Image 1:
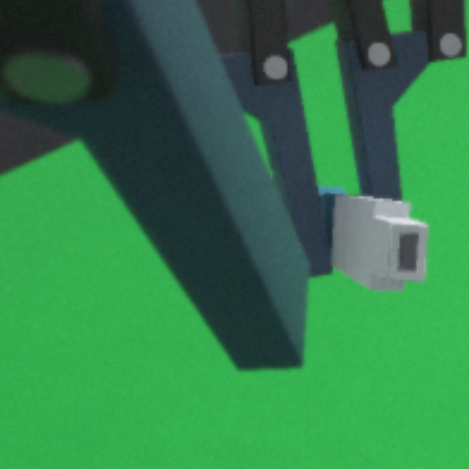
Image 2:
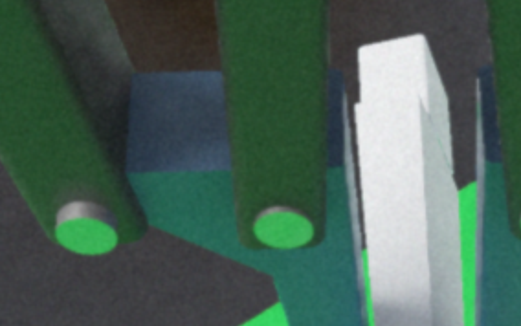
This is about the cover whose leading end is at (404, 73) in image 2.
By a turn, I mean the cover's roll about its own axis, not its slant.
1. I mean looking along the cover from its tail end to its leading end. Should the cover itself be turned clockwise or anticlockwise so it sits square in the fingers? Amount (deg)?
Clockwise, 13.6°

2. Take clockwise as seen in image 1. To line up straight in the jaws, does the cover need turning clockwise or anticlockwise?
Anticlockwise

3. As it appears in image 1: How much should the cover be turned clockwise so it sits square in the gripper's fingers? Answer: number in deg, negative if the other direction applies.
-13.6
